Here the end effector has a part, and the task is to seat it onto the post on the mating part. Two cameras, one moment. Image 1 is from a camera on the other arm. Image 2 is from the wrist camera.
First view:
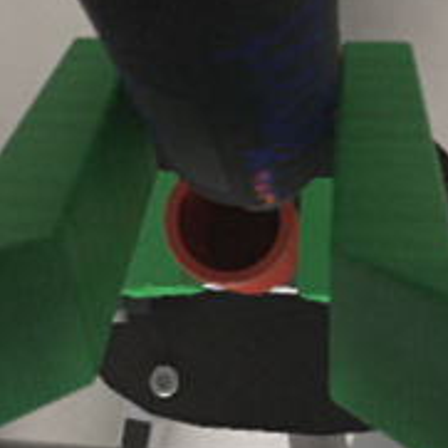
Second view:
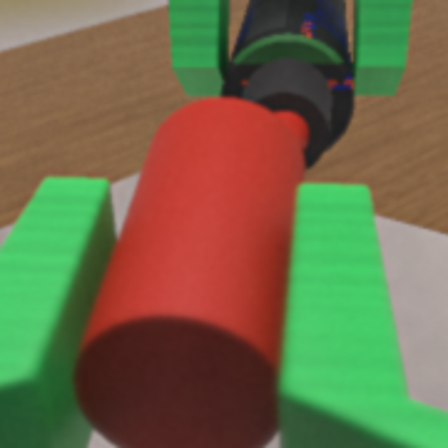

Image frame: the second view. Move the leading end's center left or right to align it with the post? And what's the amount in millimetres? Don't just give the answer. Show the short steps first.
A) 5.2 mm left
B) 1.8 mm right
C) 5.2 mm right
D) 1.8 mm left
Leading end at (225, 166), post at (281, 160)
Gap along the axis ≈ 6.2 mm
Pushed straight on, it lands at (231, 143)
Its miss has a component of 51.8 px left
Scale that way ≈ 10.05 px/mm
Offset = 51.8 / 10.05 = 5.2 mm
Final answer: C
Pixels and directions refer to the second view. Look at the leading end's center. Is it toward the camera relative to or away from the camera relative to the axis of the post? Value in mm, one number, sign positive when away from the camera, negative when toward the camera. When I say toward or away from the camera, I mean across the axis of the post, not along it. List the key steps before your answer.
The second view: leading end at (225, 166), post at (281, 160)
The first view: leading end at (228, 219), post at (268, 188)
Let g be the gap along the axis, d the offset away from the second view's camera, and s the offset to the right in the second view
s ≈ -5.2 mm
In the second view it looks 1.0 mm out along the axis: 0.36 g + 0.93 d + 0.07 s = 1.0
In the first view it looks 2.1 mm out along the axis: 0.32 g - 0.94 d + 0.15 s = 2.1
Solving: g = 6.2 mm, d = -0.9 mm
Final answer: -0.9
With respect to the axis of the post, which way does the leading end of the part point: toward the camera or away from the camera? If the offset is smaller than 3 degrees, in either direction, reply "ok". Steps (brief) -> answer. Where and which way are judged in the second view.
If it were straight, the part would be seen about 22° from end-on
It's seen about 32° from end-on
Its rear end leans 32 - 22 = 10° away from the camera, so its leading end points toward the camera
Final answer: Toward
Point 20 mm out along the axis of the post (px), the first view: (282, 238)
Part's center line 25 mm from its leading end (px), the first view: (249, 237)
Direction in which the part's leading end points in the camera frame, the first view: [-0.11, -0.25, -0.96]
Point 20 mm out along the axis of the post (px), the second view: (272, 250)
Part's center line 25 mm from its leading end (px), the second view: (188, 348)
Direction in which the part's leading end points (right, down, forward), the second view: [0.13, -0.59, 0.80]
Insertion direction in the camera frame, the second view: [0.12, -0.43, 0.89]
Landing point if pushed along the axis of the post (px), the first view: (221, 202)
